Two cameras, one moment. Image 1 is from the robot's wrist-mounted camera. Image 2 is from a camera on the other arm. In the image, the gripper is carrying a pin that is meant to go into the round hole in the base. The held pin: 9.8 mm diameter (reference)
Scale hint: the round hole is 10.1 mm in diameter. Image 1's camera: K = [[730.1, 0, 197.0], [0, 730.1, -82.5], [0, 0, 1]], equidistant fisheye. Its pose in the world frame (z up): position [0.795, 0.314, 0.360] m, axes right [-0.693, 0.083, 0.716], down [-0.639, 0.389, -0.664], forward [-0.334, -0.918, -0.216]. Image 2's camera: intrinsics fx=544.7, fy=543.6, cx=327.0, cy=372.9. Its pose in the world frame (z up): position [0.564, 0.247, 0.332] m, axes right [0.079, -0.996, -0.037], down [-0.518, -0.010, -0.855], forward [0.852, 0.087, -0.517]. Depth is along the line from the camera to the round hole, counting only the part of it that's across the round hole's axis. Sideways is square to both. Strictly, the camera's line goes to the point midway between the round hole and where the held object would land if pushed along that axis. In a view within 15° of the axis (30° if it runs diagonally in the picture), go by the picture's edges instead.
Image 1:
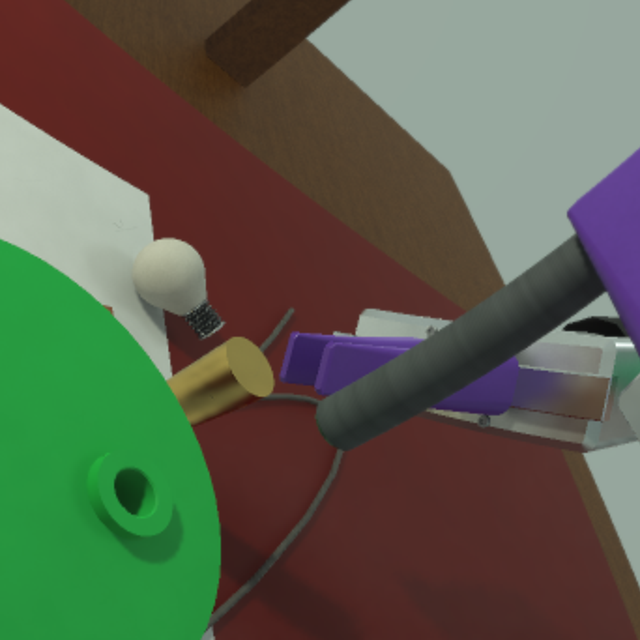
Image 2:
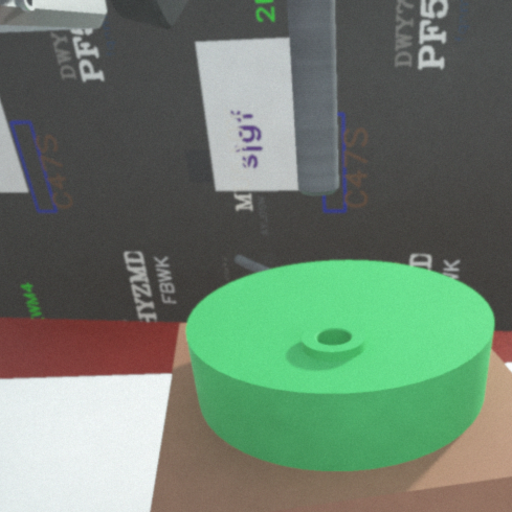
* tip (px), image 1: (330, 427)
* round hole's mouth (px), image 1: (136, 492)
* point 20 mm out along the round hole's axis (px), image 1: (217, 458)
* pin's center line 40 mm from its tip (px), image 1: (548, 294)
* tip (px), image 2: (318, 192)
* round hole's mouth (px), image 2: (333, 336)
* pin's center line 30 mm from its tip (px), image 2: (312, 47)
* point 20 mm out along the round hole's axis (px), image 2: (331, 269)
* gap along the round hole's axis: 40.9 mm
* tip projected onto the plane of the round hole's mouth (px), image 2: (325, 342)
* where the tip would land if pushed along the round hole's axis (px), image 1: (151, 506)
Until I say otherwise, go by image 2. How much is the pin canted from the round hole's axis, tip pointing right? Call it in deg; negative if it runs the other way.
0
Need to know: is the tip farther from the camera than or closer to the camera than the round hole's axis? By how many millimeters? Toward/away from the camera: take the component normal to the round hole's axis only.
closer, 3.2 mm
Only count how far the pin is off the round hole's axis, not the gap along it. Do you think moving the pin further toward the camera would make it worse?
Yes
